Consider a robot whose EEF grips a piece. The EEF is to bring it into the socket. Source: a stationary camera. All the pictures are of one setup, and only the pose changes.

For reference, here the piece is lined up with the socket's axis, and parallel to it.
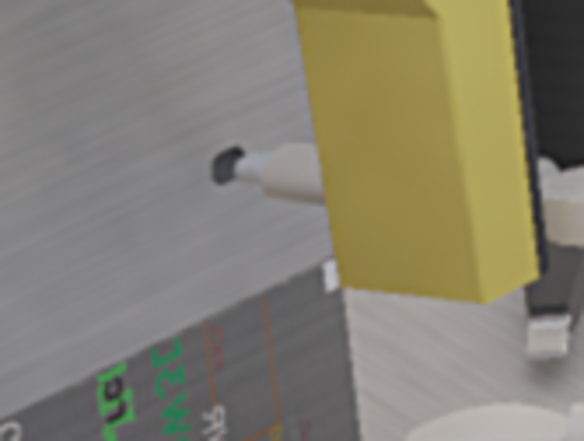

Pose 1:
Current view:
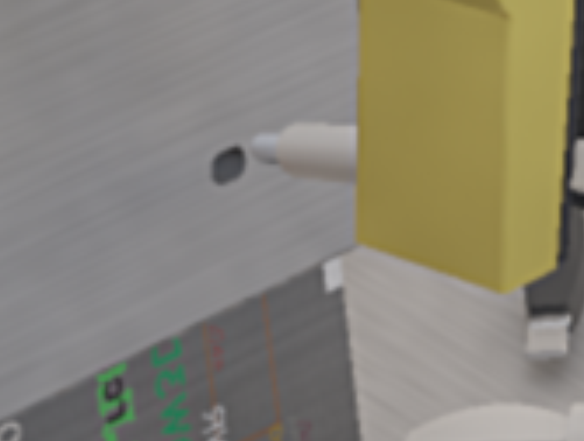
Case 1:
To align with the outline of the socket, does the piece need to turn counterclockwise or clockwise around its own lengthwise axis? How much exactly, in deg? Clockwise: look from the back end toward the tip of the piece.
counterclockwise, 25 degrees

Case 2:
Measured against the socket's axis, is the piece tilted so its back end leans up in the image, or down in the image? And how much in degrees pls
up, 1 degree

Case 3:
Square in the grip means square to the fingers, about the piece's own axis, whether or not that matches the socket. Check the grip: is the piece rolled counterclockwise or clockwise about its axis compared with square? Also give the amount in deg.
clockwise, 25 degrees

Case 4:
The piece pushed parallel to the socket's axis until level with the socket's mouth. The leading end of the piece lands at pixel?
(230, 145)

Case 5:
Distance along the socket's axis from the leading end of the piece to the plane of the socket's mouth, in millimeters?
4.8 mm

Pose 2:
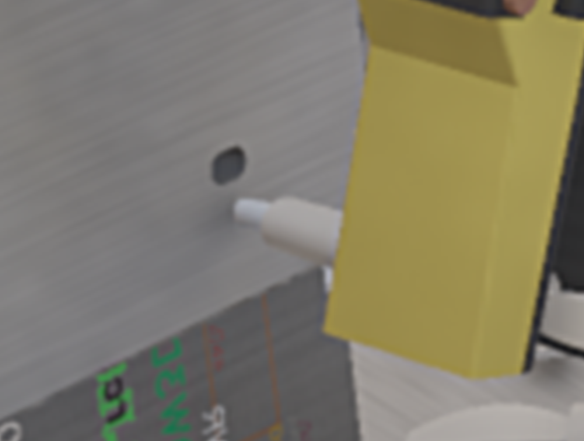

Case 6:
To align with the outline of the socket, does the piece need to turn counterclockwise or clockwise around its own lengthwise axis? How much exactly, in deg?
counterclockwise, 22 degrees

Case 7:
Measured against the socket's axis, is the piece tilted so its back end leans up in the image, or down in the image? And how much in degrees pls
down, 9 degrees

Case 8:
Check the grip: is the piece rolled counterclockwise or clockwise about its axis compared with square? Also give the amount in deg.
clockwise, 6 degrees

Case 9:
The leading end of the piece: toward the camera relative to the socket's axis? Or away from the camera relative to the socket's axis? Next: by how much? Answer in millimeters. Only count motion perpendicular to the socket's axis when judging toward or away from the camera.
away, 3.3 mm

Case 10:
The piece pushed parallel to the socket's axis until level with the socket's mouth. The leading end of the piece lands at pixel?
(242, 211)

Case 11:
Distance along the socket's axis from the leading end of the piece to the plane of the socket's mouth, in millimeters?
0.5 mm

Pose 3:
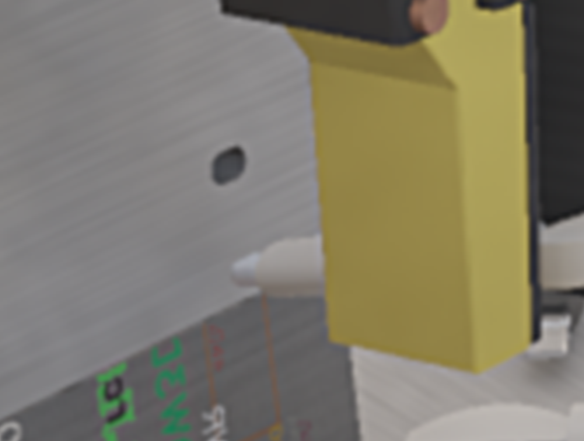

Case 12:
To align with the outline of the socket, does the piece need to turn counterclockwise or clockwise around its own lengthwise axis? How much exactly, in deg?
counterclockwise, 1 degree

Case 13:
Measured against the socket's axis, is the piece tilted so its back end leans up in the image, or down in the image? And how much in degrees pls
up, 8 degrees

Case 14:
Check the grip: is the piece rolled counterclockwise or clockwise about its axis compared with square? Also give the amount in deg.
0 degrees

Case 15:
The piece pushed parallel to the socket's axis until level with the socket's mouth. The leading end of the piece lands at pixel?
(223, 268)

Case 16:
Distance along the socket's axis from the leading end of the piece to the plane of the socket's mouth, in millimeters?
3.0 mm

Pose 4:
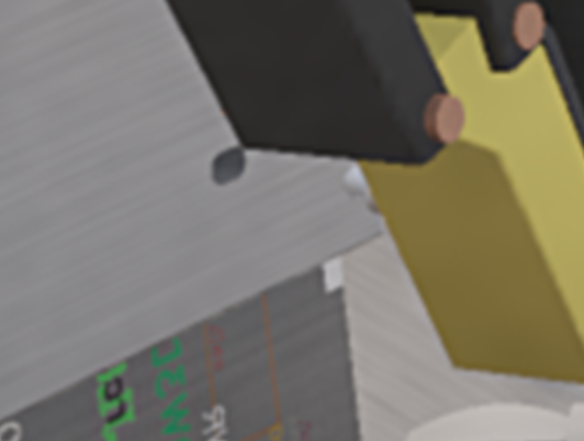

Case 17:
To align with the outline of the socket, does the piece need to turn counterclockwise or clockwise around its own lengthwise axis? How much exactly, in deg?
clockwise, 16 degrees

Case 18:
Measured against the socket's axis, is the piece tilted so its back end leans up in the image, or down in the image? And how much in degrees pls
down, 3 degrees

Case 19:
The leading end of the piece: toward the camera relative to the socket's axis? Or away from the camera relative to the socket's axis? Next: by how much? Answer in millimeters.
toward, 4.0 mm

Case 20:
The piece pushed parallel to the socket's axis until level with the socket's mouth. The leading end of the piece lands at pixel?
(205, 161)

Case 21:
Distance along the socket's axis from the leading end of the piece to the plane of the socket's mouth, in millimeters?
21.3 mm
